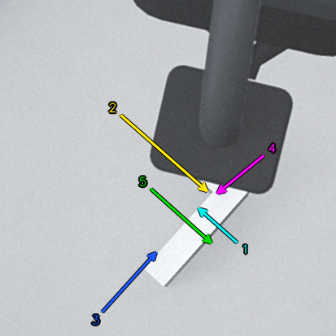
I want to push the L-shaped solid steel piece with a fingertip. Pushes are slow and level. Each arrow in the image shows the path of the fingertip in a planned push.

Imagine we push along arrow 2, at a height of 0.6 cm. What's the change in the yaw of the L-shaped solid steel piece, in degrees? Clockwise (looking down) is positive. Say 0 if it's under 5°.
17
